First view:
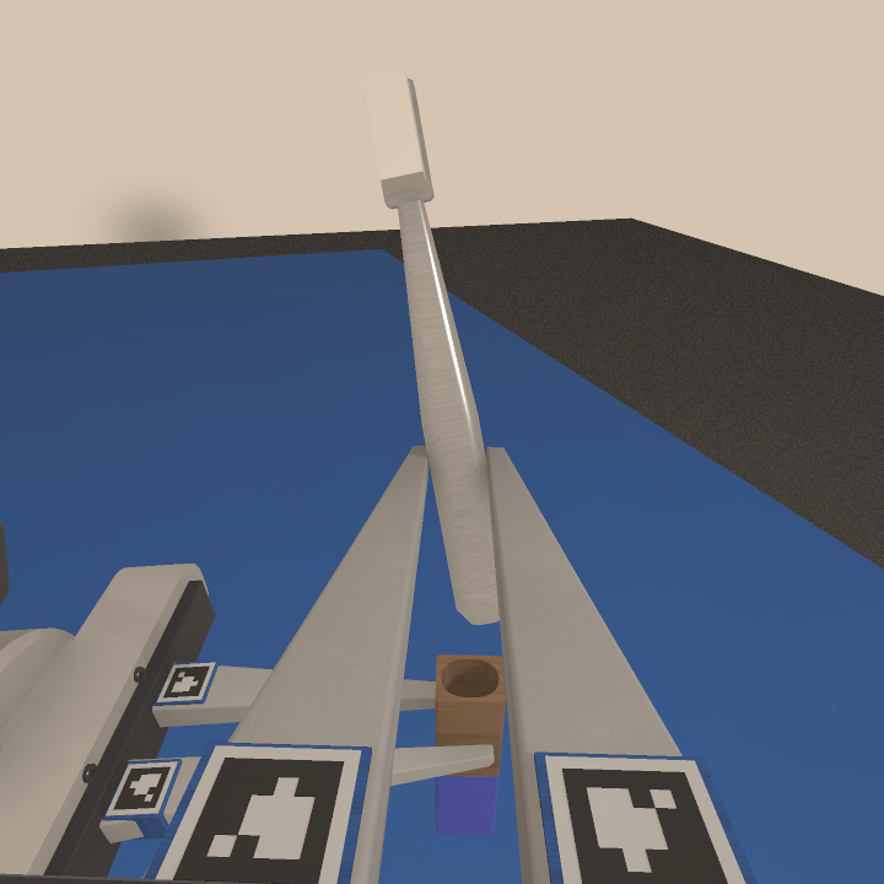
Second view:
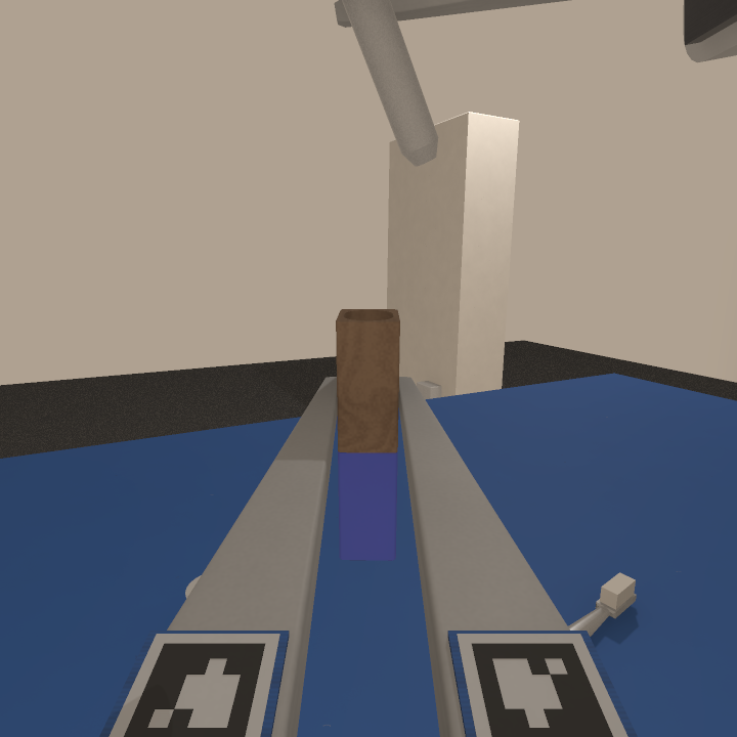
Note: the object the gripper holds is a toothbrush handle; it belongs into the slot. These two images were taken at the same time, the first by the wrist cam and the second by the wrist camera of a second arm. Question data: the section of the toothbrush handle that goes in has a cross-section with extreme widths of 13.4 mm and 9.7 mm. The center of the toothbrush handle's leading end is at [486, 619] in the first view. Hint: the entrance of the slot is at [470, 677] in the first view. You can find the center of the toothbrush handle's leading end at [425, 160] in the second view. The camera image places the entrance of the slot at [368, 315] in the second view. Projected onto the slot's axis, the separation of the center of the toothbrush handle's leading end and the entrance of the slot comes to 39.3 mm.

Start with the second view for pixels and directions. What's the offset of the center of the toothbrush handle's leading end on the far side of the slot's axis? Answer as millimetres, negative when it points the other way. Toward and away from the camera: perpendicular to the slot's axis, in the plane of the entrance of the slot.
3.0
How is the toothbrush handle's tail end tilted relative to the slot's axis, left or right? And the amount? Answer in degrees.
left, 23.6°
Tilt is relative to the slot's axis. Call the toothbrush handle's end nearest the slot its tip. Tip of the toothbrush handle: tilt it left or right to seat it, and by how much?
Left by 23.6°
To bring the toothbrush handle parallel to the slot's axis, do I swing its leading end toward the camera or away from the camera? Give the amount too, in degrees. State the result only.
toward, 12.9°
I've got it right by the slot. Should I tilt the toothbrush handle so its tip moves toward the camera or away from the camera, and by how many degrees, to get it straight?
Tip toward the camera, 12.9°
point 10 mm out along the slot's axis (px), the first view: [471, 654]
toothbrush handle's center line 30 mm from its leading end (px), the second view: [377, 33]
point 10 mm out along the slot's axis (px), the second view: [368, 277]
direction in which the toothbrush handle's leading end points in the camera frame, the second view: [0.41, 0.81, 0.42]
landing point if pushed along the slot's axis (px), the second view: [420, 313]
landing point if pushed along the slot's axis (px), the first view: [480, 721]
